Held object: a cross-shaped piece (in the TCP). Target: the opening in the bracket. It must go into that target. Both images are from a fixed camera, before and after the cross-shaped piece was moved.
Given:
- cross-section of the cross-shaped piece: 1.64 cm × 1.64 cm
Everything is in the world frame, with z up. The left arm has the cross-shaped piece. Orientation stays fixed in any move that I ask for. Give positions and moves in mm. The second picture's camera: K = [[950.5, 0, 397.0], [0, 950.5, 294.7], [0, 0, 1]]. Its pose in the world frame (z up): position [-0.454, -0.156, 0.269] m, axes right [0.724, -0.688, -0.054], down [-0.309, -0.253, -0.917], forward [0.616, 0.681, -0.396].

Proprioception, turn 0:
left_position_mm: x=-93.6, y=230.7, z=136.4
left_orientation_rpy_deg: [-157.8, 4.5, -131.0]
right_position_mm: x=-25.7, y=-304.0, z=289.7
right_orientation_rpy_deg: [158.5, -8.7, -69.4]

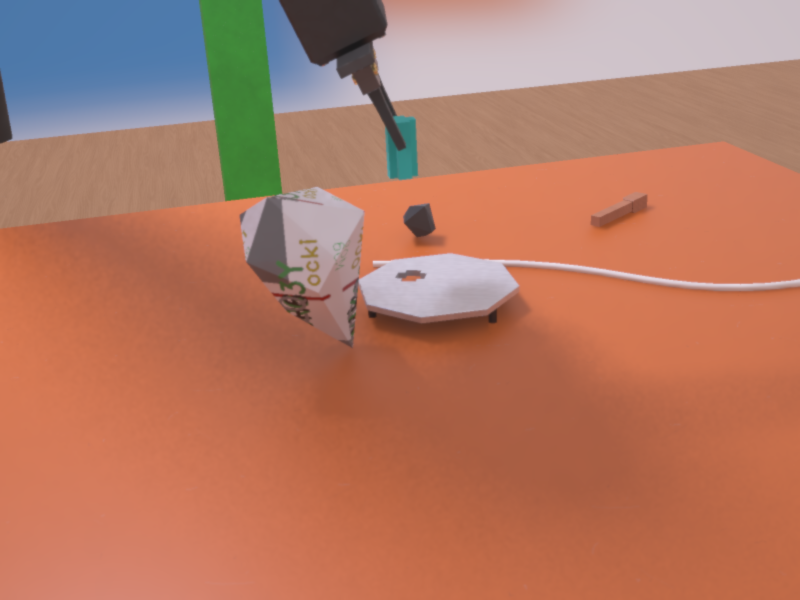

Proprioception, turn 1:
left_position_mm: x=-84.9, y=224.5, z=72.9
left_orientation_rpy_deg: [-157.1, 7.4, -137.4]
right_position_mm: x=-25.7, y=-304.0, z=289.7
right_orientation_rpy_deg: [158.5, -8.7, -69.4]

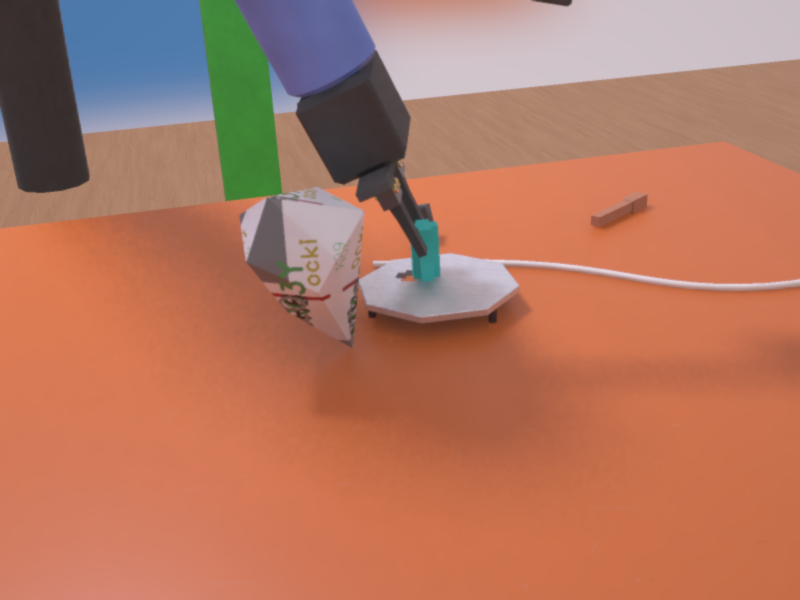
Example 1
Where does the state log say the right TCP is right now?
x=-25.7, y=-304.0, z=289.7

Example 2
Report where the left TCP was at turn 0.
x=-93.6, y=230.7, z=136.4
